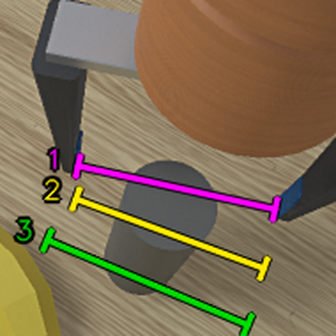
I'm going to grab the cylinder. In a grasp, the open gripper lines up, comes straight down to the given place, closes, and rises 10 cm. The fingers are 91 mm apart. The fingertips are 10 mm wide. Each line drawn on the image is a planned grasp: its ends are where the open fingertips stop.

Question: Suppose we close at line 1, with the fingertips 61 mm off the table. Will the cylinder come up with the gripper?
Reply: No.
